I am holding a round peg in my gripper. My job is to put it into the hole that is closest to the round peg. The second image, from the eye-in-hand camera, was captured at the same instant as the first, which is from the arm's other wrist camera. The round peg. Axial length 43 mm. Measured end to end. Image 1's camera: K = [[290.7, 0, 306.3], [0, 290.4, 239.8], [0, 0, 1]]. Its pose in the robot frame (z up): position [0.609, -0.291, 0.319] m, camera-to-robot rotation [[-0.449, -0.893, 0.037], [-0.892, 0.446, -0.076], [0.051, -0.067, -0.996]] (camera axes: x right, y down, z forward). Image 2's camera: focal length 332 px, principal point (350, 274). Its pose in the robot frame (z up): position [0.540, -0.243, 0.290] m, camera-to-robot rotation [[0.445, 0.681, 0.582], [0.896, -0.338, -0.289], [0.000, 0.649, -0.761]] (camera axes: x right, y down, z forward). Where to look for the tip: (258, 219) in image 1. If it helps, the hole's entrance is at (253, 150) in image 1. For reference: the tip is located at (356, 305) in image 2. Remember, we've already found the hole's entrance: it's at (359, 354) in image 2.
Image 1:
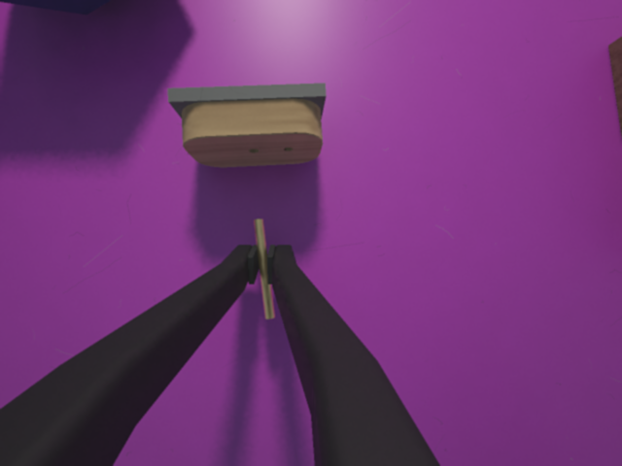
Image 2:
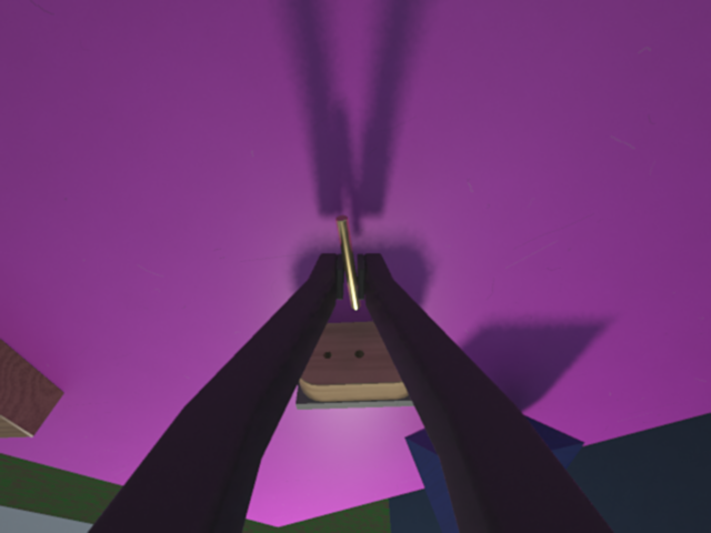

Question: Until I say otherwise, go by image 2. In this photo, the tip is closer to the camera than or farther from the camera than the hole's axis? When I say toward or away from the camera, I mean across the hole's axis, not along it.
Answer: Farther
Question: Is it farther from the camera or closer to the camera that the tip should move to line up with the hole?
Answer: Closer
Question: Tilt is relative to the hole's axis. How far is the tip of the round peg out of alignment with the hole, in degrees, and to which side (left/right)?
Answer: 3.6 degrees, right
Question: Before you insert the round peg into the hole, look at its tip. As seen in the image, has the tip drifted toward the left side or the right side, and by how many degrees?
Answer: The right side, 3.6 degrees
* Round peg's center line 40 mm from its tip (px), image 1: (269, 311)
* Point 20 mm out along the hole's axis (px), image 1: (256, 196)
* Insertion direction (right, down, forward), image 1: [-0.07, -1.00, 0.06]
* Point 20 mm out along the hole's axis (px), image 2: (357, 326)
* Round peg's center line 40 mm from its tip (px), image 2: (342, 225)
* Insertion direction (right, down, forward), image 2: [0.06, 0.76, 0.65]
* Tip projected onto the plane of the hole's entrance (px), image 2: (359, 349)
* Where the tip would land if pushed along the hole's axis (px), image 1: (254, 153)
